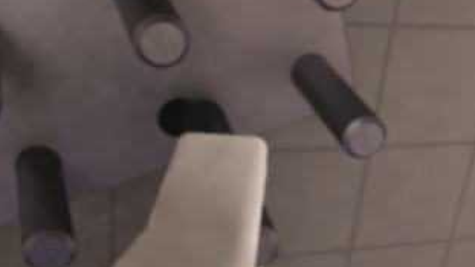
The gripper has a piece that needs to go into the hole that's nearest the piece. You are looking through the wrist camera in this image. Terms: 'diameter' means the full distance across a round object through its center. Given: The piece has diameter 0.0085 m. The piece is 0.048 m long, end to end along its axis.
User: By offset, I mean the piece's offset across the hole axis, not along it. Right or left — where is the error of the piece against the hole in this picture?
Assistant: Right
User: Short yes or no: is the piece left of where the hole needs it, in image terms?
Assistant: No
